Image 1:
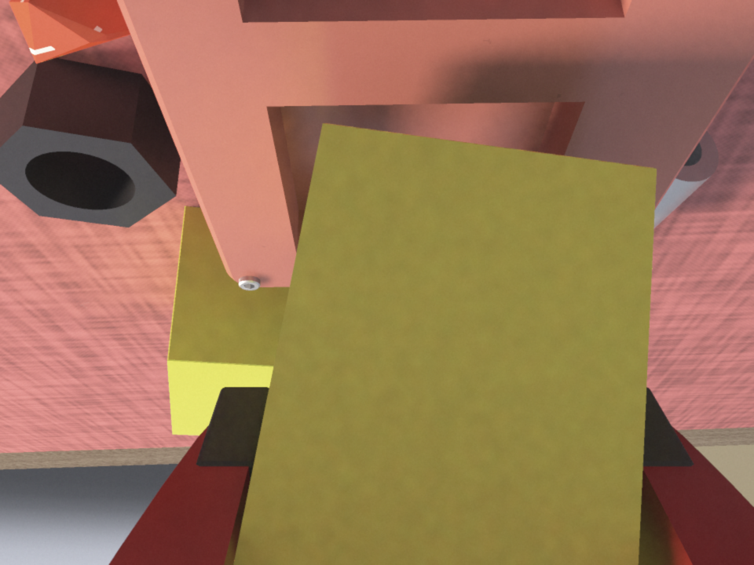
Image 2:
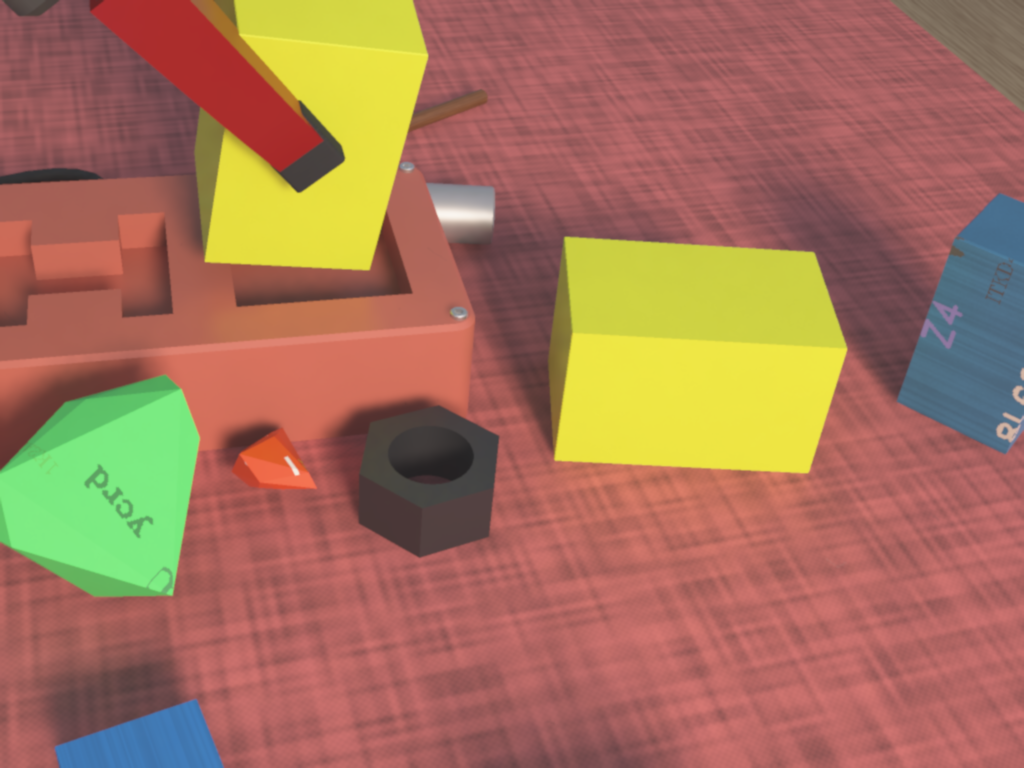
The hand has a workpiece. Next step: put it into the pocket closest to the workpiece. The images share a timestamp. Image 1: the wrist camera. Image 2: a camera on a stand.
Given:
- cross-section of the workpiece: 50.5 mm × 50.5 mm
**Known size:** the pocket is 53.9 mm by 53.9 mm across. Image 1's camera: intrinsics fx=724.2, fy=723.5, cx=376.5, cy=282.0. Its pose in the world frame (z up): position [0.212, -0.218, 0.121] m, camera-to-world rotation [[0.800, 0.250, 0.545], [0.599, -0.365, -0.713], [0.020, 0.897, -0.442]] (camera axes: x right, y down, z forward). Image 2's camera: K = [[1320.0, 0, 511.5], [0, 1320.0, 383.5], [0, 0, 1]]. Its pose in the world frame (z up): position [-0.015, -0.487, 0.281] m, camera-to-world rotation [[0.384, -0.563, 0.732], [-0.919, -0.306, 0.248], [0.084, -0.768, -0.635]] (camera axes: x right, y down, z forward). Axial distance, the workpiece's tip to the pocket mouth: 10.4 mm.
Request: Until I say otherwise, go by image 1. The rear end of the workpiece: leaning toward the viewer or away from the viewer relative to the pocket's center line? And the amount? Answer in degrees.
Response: 7.7 degrees away

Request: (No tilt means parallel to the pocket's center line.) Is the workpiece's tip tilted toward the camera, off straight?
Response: Yes.

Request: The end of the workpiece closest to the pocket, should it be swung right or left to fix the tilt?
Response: It should be swung left.

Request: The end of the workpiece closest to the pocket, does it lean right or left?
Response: It leans right.

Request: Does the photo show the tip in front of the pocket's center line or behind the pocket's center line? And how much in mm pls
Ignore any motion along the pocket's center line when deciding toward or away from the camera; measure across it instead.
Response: 8.6 mm in front

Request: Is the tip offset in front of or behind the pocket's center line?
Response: in front

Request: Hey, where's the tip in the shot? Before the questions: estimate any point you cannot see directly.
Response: [468, 210]

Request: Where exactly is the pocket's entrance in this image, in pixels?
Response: [417, 192]

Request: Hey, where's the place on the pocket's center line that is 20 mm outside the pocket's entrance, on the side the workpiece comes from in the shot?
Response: [422, 280]

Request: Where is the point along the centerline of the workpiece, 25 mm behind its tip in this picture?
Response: [451, 341]

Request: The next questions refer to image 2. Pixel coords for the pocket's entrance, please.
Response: [314, 250]

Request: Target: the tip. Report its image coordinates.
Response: [280, 210]

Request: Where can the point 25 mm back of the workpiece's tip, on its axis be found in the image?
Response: [292, 149]

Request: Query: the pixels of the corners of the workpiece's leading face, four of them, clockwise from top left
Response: [194, 152], [347, 164], [369, 270], [204, 262]

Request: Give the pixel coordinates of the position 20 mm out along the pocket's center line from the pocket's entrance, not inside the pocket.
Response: [313, 197]

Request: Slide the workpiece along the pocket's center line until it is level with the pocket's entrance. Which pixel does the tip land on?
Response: [281, 238]

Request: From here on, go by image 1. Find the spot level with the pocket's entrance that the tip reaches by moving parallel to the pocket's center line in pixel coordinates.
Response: [464, 163]

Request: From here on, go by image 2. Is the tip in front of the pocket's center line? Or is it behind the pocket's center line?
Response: behind

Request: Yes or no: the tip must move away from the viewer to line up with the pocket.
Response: no

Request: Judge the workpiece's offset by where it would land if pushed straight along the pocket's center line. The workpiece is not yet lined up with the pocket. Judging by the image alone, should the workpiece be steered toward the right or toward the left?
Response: Toward the right

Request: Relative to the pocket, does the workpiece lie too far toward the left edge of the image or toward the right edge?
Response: It lies too far toward the left edge.
